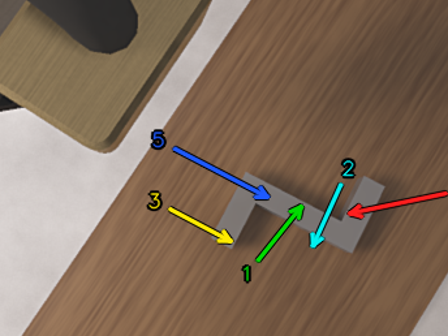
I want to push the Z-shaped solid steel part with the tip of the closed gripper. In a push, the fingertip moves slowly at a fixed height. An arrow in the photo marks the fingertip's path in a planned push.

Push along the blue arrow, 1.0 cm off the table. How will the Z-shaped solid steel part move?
It slides along with almost no turn.

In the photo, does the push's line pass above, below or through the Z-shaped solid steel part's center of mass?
Through it

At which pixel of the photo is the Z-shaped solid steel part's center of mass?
(296, 212)

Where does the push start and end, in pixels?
From (174, 148) to (267, 197)
